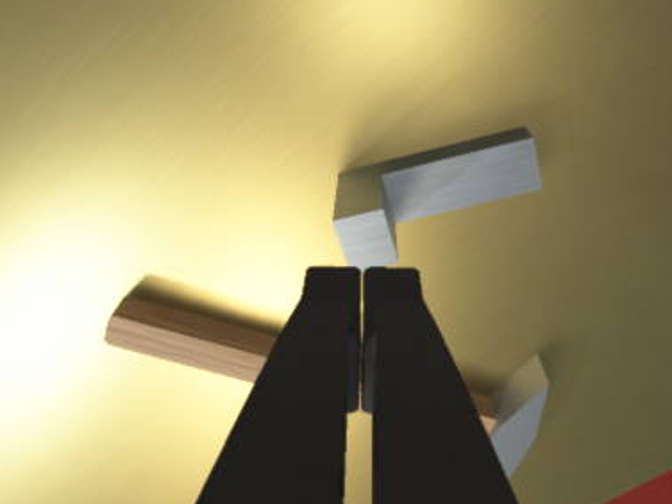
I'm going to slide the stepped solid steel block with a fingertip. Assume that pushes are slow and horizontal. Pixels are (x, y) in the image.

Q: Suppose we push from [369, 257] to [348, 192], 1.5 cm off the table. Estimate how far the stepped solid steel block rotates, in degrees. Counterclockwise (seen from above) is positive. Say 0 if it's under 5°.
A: -37
